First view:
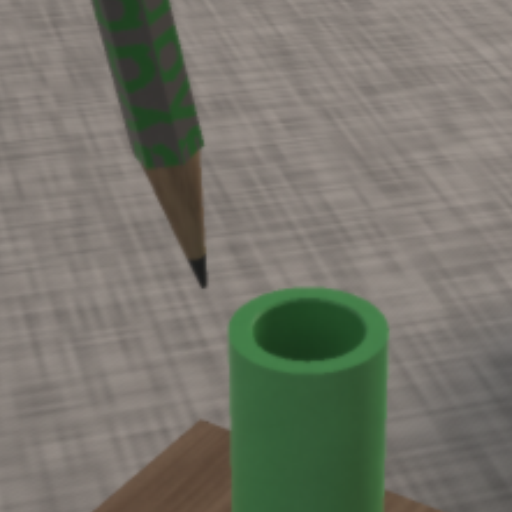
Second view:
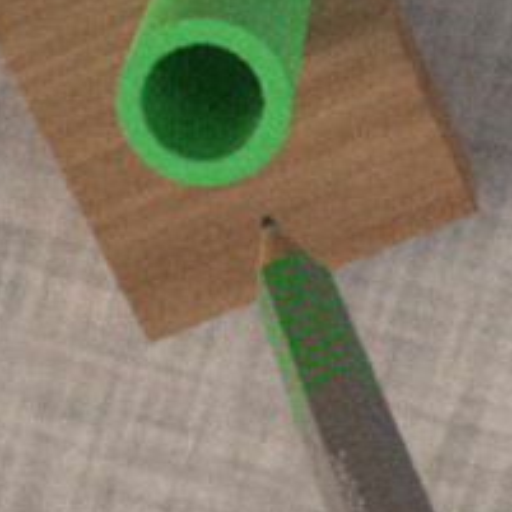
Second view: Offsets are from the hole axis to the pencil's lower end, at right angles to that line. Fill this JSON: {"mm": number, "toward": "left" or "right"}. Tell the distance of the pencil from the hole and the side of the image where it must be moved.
{"mm": 8.9, "toward": "left"}
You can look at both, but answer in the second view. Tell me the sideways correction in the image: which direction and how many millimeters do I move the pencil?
Left, 8.9 mm
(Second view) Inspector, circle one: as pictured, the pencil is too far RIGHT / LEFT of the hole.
Right
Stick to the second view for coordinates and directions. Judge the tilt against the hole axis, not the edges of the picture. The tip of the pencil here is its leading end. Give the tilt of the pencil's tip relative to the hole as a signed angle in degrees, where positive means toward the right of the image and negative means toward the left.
-11°
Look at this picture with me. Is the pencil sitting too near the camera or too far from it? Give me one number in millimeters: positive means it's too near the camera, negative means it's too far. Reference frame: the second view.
-10.0 mm
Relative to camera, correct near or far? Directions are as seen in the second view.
Near
